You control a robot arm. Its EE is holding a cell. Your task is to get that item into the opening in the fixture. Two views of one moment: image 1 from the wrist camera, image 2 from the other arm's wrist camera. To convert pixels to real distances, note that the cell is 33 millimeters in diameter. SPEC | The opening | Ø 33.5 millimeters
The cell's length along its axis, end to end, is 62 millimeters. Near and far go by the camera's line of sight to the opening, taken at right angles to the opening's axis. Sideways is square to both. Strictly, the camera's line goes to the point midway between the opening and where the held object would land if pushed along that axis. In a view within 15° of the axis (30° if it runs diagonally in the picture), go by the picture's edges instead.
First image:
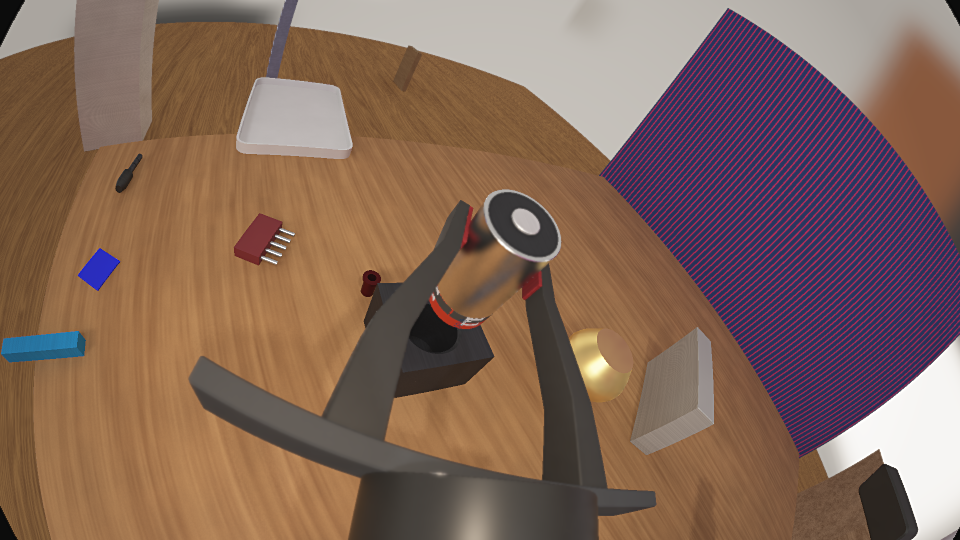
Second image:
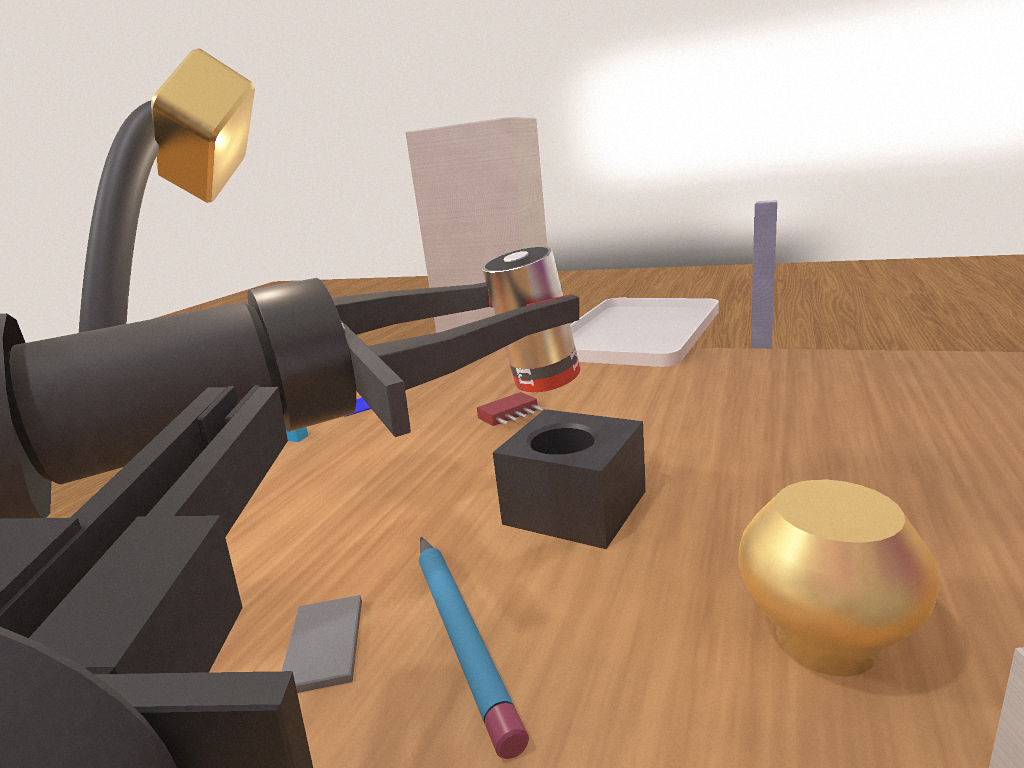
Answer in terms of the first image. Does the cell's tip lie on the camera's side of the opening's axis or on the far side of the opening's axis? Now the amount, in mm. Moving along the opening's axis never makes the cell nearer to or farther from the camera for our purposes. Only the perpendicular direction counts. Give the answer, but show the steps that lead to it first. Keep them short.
The first image: leading end at (460, 298), opening at (432, 325)
The second image: leading end at (547, 376), opening at (561, 438)
Let g be the gap along the axis, d the offset away from the first image's camera, and s the offset to the right in the first image
s ≈ 3.7 mm
In the first image it looks 18.6 mm out along the axis: 0.63 g + 0.78 d - 0.01 s = 18.6
In the second image it looks 30.8 mm out along the axis: 0.9 g + 0.11 d - 0.42 s = 30.8
Solving: g = 36.6 mm, d = -5.7 mm
Answer: Camera's side, 5.7 mm

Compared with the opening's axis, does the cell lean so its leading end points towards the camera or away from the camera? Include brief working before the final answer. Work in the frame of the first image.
If it were straight, the cell would be seen about 45° from end-on
It's seen about 36° from end-on
Its back end leans 45 - 36 = 9° towards the camera, so its leading end points away from the camera
Answer: Away
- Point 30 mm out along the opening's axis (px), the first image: (453, 295)
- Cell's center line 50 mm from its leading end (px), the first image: (510, 240)
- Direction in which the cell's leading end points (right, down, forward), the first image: [-0.44, 0.50, 0.75]
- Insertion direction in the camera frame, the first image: [-0.46, 0.62, 0.63]
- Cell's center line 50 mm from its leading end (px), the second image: (522, 281)
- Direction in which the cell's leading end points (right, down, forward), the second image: [0.26, 0.87, 0.41]
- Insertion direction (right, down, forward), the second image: [0.11, 0.93, 0.34]
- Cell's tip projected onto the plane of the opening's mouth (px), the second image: (553, 442)
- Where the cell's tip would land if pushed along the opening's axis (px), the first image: (434, 335)
